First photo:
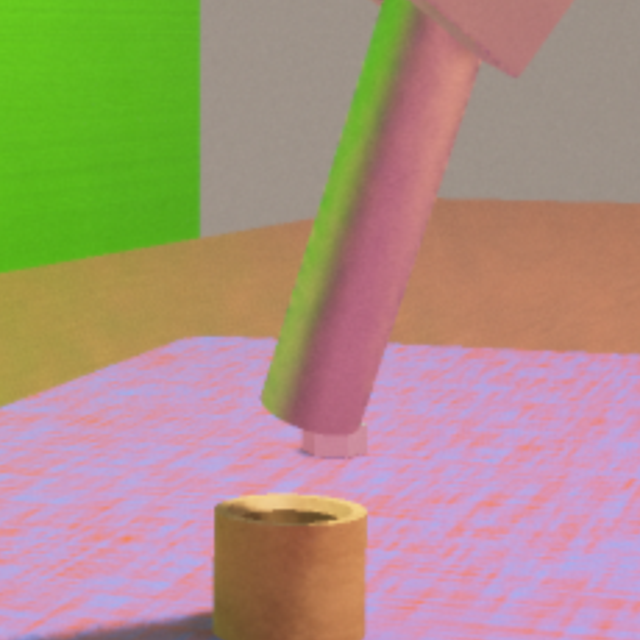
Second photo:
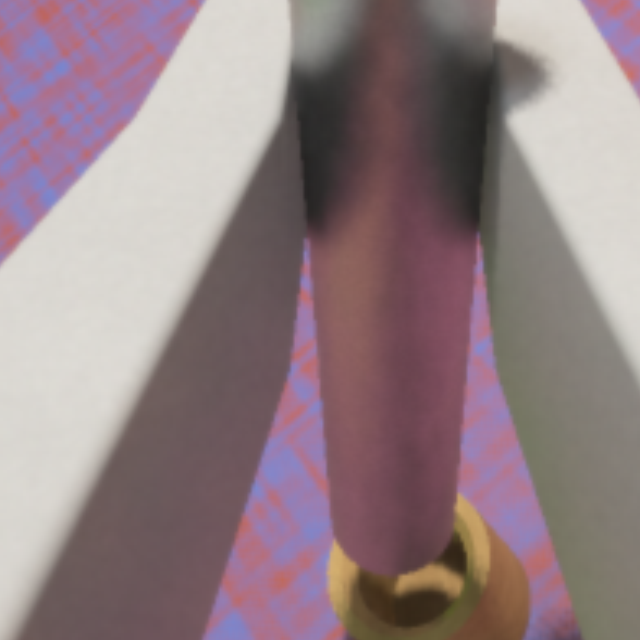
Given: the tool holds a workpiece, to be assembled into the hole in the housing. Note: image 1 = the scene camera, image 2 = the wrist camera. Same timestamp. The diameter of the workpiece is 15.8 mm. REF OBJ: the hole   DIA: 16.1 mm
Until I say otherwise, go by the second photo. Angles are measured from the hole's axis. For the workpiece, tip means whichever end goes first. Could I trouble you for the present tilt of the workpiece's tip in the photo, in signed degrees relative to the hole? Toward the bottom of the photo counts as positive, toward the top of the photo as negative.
+3°

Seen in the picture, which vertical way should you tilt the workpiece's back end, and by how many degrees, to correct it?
Down, 3°

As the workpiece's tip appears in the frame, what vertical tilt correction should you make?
Tip tilted up

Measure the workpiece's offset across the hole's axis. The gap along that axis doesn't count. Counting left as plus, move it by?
4.1 mm

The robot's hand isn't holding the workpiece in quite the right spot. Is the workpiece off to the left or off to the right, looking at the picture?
It's off to the right.

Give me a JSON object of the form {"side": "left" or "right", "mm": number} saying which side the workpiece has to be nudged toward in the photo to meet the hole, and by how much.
{"side": "left", "mm": 4.1}

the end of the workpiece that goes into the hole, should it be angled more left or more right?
right

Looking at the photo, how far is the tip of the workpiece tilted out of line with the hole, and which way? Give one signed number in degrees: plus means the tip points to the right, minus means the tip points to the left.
-21°

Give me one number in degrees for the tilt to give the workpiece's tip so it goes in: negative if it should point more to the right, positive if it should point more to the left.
-21°
